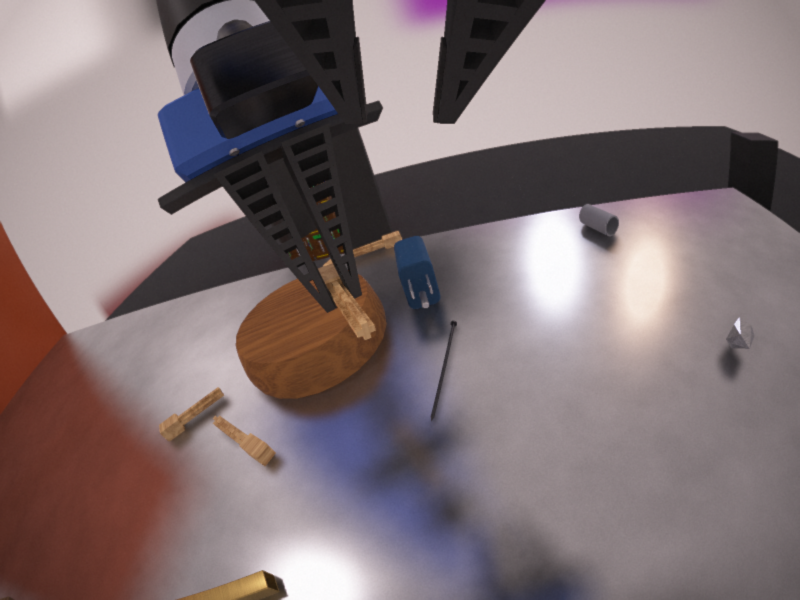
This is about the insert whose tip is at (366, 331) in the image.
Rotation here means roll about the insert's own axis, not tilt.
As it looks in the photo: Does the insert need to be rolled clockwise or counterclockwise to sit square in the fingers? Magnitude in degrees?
8° counterclockwise
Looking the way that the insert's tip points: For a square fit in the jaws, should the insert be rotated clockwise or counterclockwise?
clockwise
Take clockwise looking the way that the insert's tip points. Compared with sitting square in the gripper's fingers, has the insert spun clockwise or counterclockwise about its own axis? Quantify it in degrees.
8° counterclockwise
